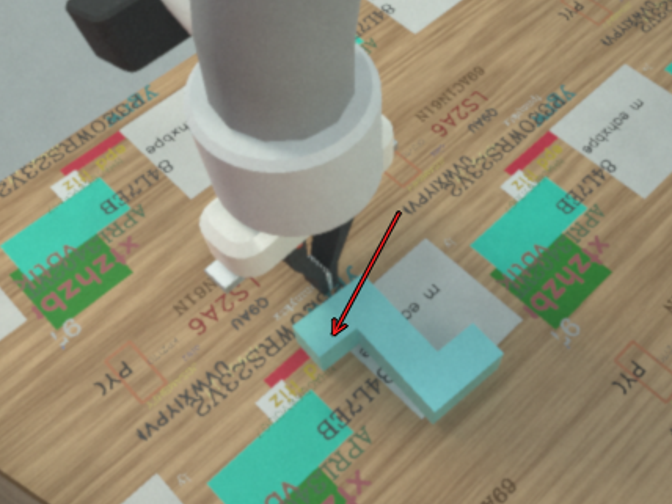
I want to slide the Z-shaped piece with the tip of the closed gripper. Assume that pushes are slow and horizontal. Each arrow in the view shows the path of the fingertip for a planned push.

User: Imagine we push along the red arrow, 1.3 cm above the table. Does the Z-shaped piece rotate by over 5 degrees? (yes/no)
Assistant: yes
